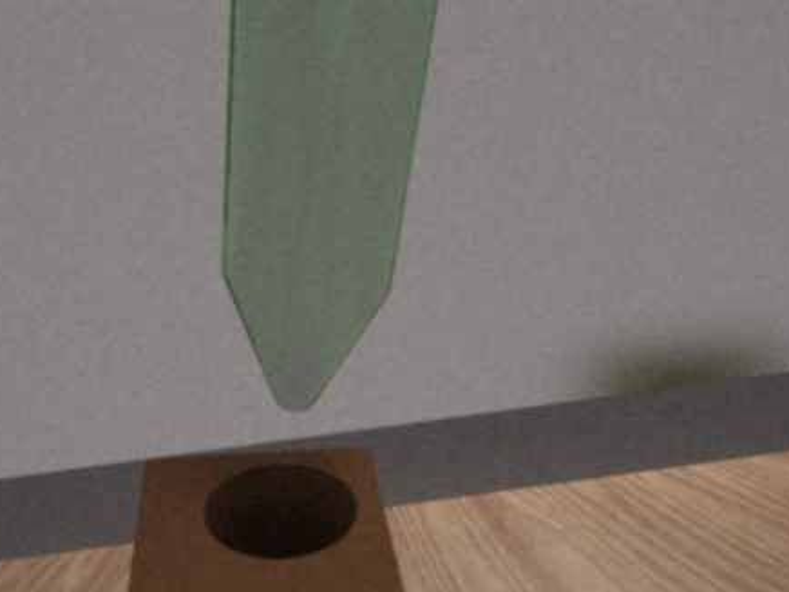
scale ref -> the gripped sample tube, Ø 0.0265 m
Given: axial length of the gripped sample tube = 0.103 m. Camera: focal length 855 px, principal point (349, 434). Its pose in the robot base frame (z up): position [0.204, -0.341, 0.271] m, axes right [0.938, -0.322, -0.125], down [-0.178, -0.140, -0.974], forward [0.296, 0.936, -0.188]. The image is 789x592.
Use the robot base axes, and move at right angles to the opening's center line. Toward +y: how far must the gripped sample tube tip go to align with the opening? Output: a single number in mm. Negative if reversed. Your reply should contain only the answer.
-3
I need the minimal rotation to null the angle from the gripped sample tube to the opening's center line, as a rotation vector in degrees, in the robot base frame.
[-5, -4, -2]
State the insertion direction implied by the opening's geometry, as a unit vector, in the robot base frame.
[0.00, 0.40, -0.92]
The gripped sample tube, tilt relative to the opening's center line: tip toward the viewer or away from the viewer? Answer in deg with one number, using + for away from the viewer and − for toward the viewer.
4
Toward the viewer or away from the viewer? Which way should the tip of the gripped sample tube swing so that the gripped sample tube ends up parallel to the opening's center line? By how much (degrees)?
Toward, 4 degrees
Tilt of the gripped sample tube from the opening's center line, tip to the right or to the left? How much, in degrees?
Left, 6 degrees
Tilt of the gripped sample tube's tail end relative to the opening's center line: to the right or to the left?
Right
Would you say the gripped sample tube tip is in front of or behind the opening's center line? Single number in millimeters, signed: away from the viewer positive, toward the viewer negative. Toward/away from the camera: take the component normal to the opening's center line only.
4
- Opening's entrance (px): (280, 508)
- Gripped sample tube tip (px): (294, 401)
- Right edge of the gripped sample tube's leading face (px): (314, 402)
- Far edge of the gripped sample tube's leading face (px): (294, 390)
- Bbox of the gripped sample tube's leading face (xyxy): [275, 390, 314, 412]
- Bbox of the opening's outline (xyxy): [203, 463, 357, 559]
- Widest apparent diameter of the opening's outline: 154 px
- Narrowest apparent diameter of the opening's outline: 95 px
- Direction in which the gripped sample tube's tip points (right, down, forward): [-0.12, 0.80, 0.59]
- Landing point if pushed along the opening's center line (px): (297, 492)
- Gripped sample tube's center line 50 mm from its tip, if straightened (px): (287, 91)
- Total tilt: 7 degrees
